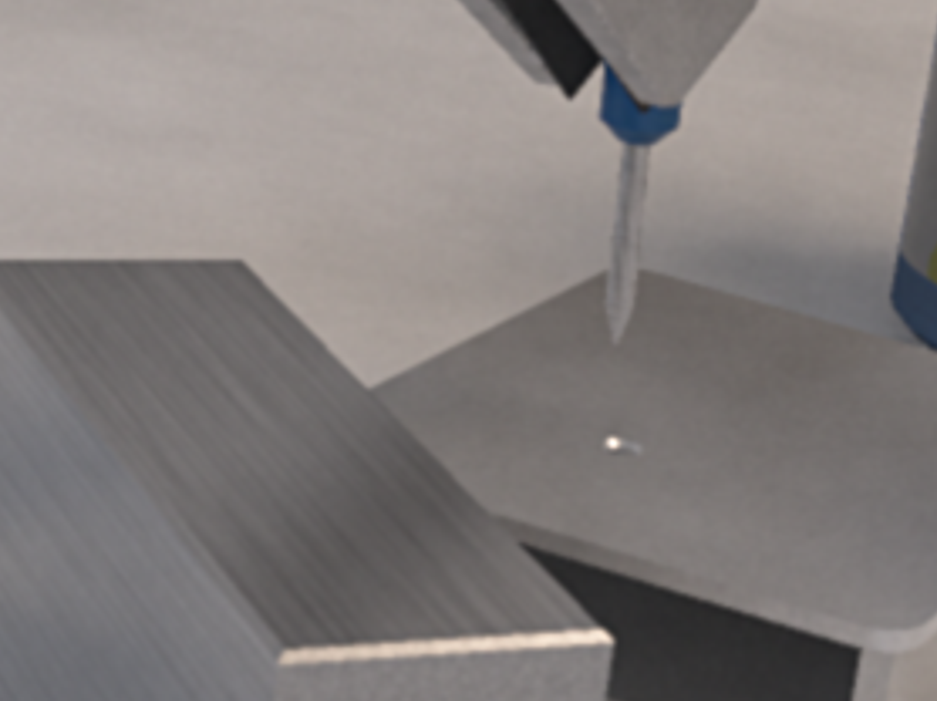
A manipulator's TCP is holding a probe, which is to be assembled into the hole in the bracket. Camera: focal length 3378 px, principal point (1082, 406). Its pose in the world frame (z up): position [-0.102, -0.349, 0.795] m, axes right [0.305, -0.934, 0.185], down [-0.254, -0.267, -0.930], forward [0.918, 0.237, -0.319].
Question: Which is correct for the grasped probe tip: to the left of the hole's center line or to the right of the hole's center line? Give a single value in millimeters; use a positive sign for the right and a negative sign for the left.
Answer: -2
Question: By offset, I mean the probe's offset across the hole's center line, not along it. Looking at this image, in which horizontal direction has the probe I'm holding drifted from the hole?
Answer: To the left.
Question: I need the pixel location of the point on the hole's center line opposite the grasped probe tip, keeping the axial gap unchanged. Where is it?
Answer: (636, 354)
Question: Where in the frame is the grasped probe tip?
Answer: (615, 343)
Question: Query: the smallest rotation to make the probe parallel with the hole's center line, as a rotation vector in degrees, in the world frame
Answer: [2, 1, 0]
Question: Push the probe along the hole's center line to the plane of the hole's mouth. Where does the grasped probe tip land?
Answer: (601, 435)
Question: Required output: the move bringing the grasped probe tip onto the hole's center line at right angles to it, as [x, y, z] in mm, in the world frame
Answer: [-1.3, -2.8, 0.0]
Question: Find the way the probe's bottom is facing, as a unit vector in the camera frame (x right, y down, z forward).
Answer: [-0.15, 0.93, 0.32]
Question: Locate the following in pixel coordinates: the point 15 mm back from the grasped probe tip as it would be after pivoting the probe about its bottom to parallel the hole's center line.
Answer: (638, 191)
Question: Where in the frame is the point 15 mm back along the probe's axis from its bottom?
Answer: (631, 191)
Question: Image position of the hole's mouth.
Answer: (622, 447)
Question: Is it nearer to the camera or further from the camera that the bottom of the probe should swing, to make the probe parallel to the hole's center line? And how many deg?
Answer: 0 deg
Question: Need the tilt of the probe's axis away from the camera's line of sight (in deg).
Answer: 71 deg
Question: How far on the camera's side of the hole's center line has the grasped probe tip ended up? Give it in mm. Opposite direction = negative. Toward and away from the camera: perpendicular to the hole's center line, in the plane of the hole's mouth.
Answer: -2
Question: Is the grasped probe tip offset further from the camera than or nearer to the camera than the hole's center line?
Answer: Further
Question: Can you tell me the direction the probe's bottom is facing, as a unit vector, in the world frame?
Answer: [0.02, -0.04, -1.00]
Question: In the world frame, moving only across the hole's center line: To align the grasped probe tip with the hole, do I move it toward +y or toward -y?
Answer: -y
